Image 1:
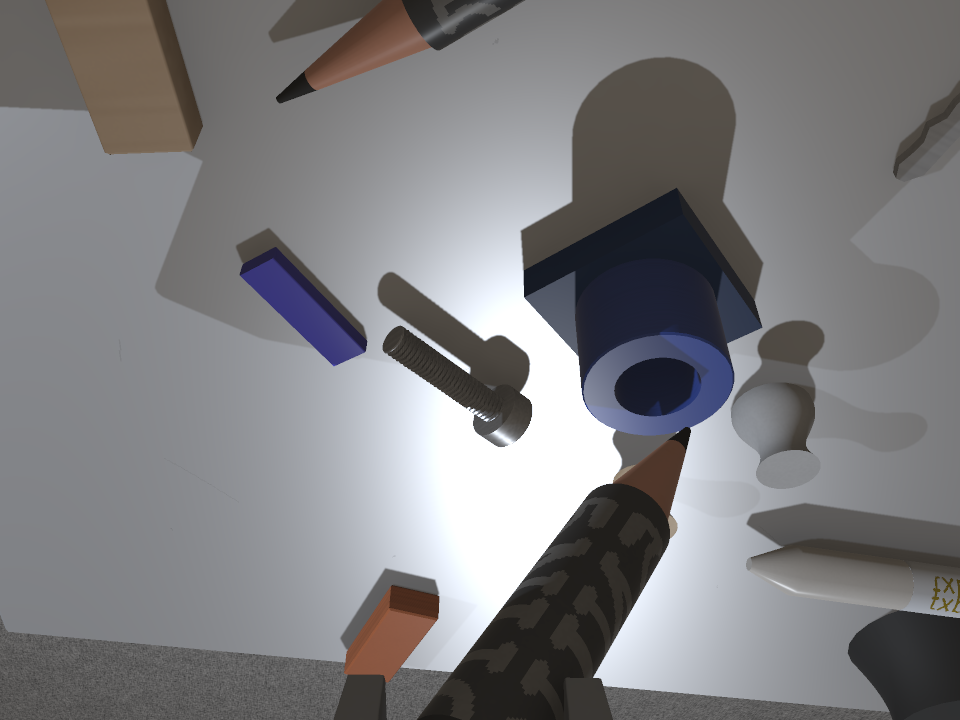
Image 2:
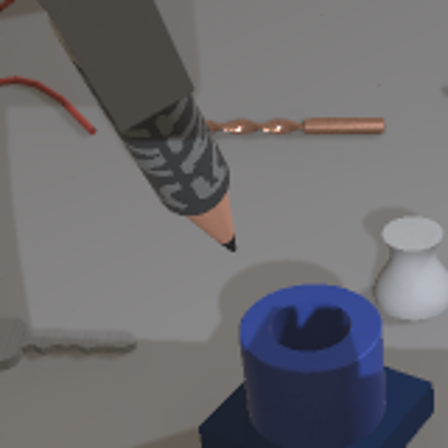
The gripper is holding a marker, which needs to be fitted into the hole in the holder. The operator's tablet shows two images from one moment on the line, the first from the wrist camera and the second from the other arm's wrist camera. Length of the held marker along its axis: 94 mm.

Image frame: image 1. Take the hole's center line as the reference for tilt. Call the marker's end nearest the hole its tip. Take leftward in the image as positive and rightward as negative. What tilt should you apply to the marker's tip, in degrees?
21°

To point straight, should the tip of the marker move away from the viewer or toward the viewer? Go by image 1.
toward

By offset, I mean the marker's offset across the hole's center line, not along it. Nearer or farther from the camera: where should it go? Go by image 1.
farther

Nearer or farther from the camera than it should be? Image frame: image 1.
nearer
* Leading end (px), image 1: (687, 430)
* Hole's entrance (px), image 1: (657, 387)
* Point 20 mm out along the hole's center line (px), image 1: (670, 461)
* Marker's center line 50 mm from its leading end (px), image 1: (583, 586)
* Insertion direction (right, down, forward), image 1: [0.01, -0.71, 0.70]
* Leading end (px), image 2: (233, 249)
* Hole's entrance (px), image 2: (310, 325)
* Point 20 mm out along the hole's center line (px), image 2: (304, 251)
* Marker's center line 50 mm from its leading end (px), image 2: (169, 140)
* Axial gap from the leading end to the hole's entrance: 25 mm
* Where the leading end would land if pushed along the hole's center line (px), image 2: (244, 343)
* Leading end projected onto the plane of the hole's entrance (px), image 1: (669, 335)

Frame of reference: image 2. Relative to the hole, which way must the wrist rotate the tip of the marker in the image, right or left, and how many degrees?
Left, 10 degrees

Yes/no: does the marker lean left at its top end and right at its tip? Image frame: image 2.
yes
